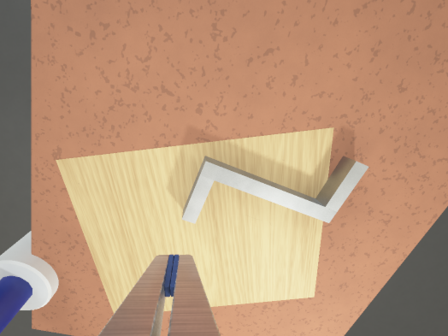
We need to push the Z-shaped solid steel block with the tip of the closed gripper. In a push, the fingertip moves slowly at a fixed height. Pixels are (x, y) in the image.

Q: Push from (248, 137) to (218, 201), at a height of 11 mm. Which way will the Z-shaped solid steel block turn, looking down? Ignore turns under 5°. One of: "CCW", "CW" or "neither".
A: CCW
